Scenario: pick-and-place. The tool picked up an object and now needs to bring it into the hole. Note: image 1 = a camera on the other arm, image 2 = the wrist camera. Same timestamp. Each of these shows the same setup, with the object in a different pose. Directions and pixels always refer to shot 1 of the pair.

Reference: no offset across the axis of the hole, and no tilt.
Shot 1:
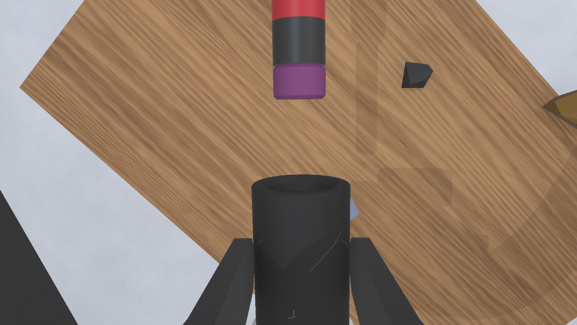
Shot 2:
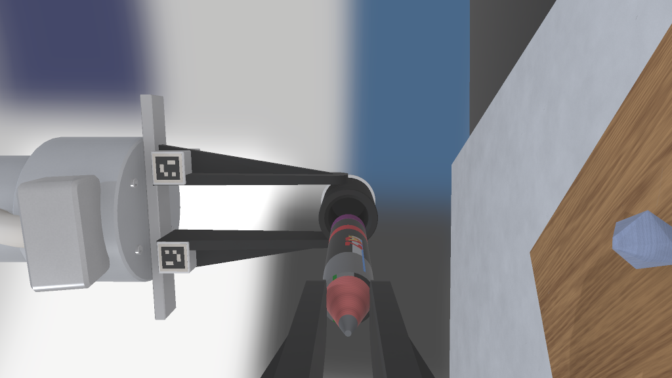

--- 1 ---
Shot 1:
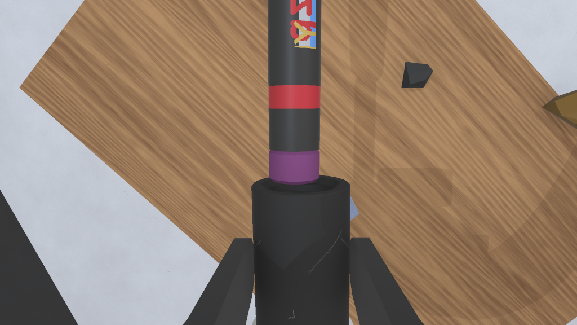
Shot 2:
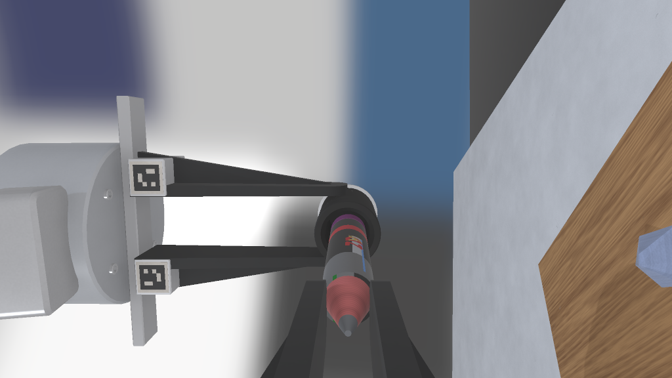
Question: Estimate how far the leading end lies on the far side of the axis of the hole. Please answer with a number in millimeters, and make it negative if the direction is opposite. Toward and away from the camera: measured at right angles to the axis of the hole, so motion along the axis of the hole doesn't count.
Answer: 0.3
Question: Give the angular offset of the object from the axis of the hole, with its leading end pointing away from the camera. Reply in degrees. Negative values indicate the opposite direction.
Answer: 0
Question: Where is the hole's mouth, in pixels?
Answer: (300, 183)

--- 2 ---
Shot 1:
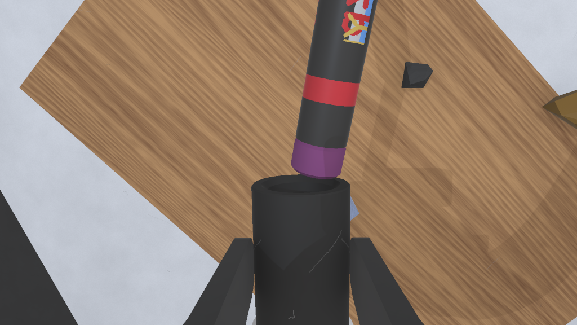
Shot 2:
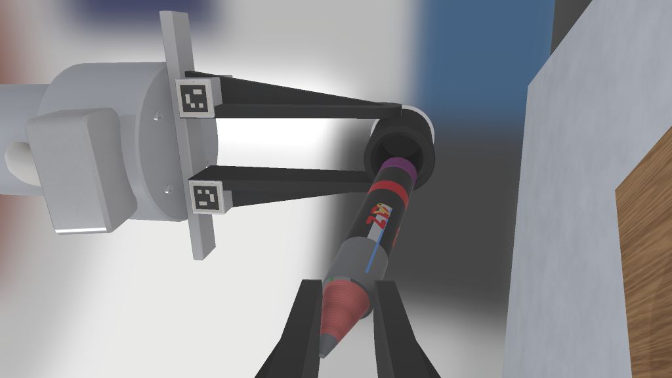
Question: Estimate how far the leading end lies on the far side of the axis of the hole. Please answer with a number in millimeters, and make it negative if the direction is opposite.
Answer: 0.3
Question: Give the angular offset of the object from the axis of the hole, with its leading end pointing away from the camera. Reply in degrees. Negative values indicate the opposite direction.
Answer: 8
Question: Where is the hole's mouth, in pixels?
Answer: (300, 183)
